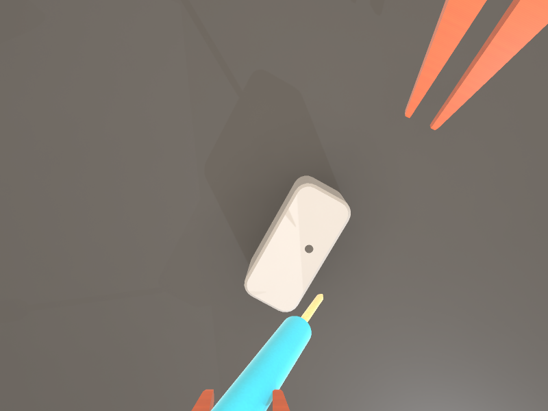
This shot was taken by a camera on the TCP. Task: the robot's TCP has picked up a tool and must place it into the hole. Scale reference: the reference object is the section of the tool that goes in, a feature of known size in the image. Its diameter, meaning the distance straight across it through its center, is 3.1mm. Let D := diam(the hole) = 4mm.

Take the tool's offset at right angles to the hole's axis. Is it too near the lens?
No
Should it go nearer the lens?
Yes
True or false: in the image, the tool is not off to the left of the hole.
True
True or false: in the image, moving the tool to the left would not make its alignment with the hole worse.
True
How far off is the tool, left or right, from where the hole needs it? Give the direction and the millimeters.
2.7 mm right
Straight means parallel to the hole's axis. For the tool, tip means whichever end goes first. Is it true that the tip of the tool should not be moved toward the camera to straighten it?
No
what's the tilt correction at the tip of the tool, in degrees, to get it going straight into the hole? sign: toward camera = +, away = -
+5.3°
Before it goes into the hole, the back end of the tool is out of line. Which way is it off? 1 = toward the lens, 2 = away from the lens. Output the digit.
1
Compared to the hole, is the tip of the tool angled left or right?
Right.
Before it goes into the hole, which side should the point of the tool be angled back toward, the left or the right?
It should be angled back toward the left.
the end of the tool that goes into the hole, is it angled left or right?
right
